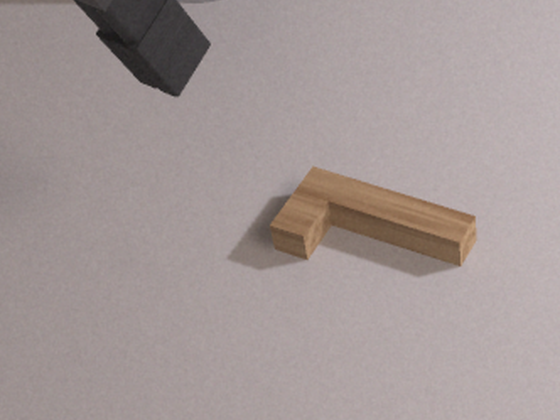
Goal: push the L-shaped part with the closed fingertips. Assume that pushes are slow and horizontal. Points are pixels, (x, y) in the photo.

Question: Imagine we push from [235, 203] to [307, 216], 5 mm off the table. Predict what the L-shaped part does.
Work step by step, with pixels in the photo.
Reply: In the photo, it goes mostly right.
The center of mass is at [367, 217]. Projected to the push's height, it's at [367, 222].
The push's line passes through the center of mass.
Pushing right, through the center of mass, slides it with almost no turn.
Answer: It slides along with almost no turn.
